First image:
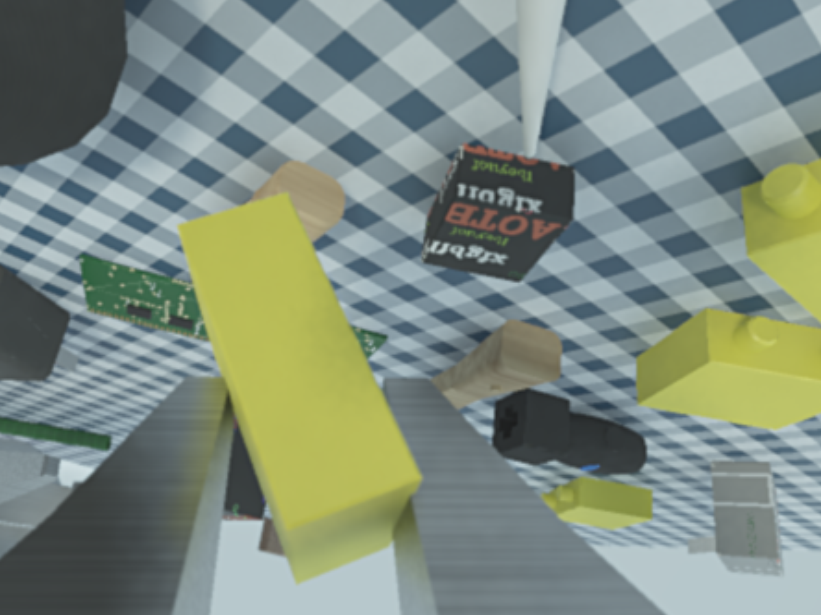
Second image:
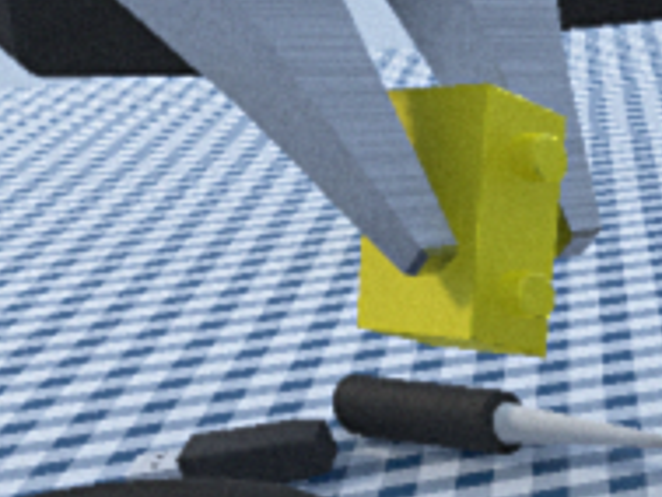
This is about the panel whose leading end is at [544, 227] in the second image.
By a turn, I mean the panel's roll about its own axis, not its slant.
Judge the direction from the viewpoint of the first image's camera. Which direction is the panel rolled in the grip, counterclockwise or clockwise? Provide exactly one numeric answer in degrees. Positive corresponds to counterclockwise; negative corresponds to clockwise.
21.3
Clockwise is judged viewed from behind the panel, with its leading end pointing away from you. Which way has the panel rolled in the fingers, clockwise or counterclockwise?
Counterclockwise
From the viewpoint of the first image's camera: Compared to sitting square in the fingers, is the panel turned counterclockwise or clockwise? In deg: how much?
21.3 degrees counterclockwise
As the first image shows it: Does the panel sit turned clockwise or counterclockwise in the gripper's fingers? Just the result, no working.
Counterclockwise
